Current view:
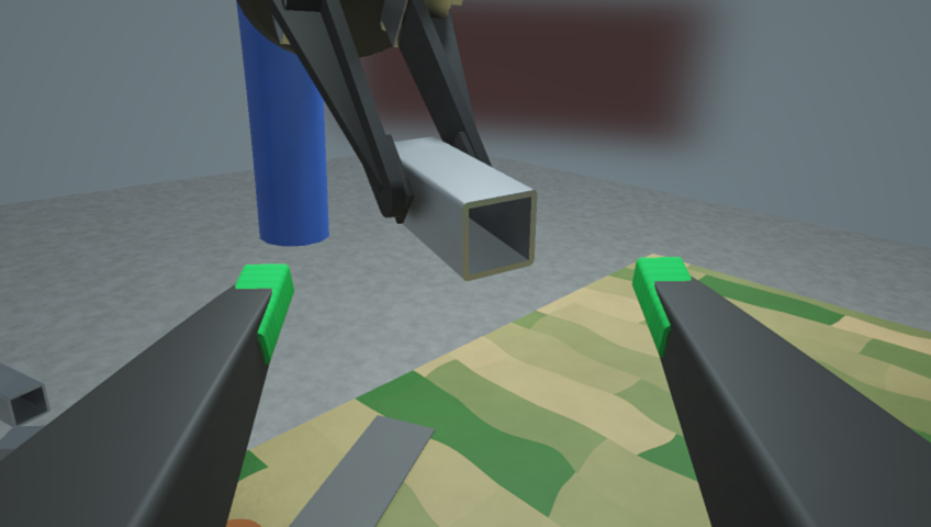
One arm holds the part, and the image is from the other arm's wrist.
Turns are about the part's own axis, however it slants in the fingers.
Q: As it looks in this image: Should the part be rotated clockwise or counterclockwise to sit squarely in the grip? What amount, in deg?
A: Clockwise, 5.0°
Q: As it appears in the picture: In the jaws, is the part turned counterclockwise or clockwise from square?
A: Counterclockwise
